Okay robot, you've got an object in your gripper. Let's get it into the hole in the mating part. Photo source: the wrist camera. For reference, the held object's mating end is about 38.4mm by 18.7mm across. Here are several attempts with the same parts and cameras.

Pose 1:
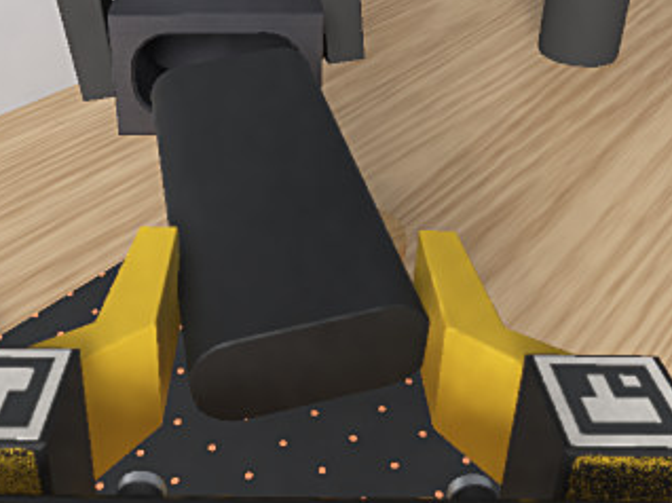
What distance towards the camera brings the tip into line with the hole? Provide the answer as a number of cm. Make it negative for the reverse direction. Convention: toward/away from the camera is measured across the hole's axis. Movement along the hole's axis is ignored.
0.02

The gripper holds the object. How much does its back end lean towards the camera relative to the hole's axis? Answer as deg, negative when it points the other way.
-6

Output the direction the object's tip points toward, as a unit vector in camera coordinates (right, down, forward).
[-0.20, -0.57, 0.80]

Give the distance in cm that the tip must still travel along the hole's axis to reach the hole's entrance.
0.83 cm

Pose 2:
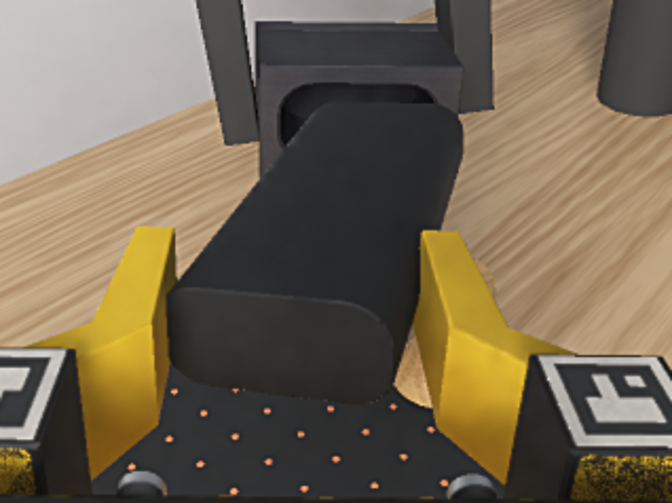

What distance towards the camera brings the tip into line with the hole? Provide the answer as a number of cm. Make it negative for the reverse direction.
-0.03

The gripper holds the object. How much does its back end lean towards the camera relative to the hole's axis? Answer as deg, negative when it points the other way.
7

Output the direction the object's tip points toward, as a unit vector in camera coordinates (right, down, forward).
[0.30, -0.40, 0.87]

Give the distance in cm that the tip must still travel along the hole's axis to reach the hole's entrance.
1.30 cm

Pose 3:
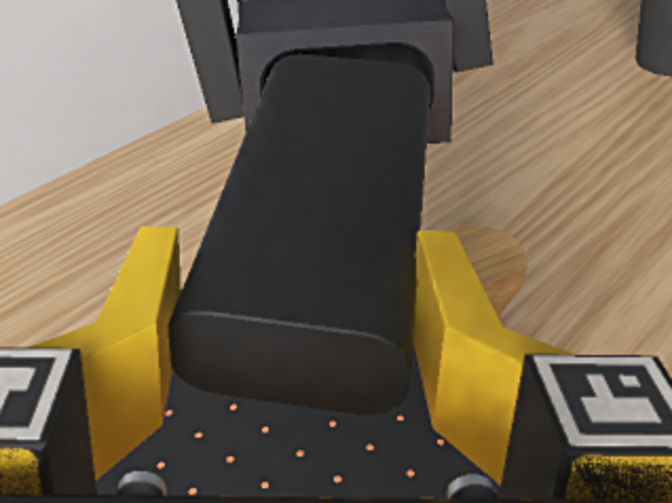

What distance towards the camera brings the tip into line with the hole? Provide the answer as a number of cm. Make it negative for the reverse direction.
-0.10

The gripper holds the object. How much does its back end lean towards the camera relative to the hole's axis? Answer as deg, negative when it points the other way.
-7

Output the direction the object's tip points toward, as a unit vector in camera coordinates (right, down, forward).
[0.17, -0.56, 0.81]

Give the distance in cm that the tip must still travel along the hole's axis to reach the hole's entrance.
0.42 cm

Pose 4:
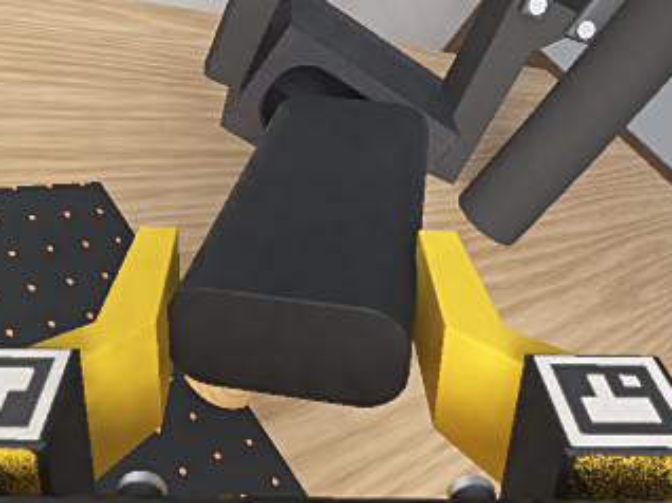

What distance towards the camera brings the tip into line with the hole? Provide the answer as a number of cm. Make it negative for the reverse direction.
-0.09

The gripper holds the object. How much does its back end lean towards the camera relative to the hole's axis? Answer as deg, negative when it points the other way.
4

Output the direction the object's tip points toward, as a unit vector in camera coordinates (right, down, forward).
[0.18, -0.42, 0.89]

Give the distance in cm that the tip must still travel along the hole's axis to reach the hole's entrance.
0.41 cm

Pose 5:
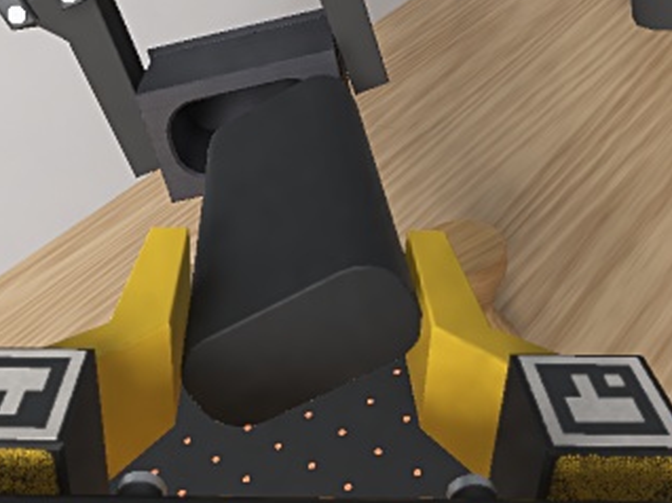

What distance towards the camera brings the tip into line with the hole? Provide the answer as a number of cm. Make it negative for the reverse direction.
-0.34

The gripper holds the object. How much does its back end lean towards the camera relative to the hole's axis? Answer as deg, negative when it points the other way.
1

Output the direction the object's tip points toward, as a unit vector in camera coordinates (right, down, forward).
[-0.04, -0.42, 0.90]

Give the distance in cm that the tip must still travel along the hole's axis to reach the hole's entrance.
0.77 cm

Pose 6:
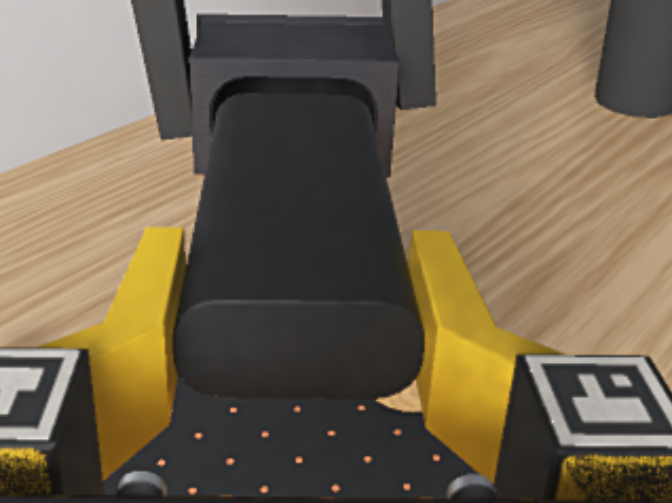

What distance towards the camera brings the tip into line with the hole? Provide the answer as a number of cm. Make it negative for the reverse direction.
0.00

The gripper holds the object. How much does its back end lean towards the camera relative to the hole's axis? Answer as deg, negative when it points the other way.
0

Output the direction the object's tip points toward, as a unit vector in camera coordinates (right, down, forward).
[0.00, -0.44, 0.90]

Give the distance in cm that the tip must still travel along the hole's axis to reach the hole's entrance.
0.58 cm

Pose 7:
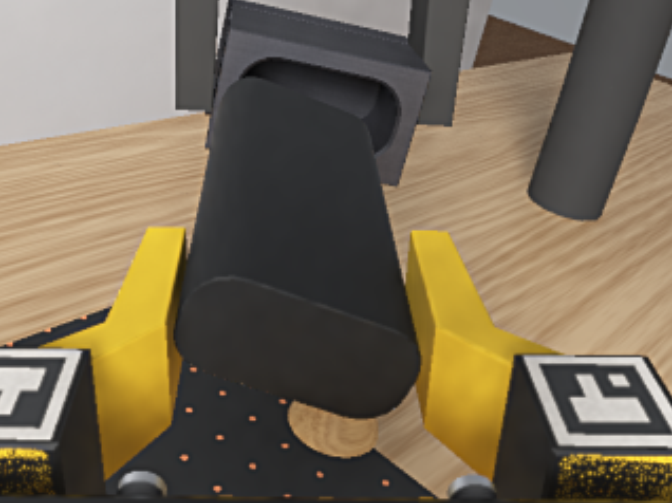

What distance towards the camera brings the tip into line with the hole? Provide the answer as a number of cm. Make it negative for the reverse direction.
0.16

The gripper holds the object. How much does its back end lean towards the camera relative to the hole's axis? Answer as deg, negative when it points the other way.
-4

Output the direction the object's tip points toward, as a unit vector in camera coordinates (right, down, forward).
[0.00, -0.44, 0.90]

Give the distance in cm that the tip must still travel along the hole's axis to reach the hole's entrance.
0.57 cm

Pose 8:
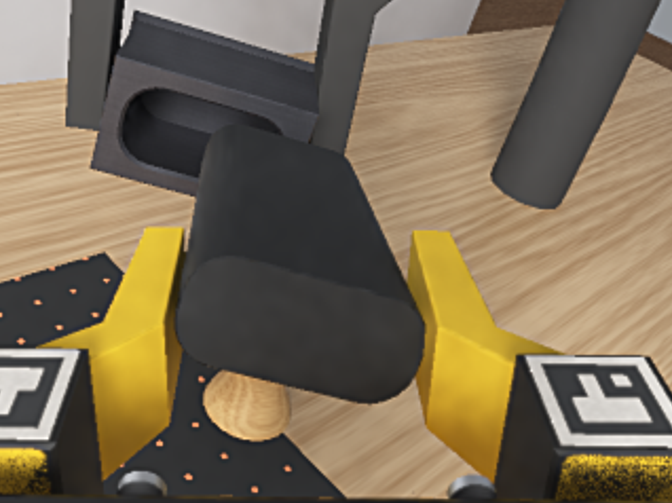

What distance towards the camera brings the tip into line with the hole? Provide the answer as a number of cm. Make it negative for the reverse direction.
0.38

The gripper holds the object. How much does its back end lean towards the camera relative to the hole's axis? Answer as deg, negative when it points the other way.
10

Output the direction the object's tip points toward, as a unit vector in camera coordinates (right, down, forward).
[-0.05, -0.27, 0.96]

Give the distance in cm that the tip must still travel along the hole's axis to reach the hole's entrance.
0.41 cm
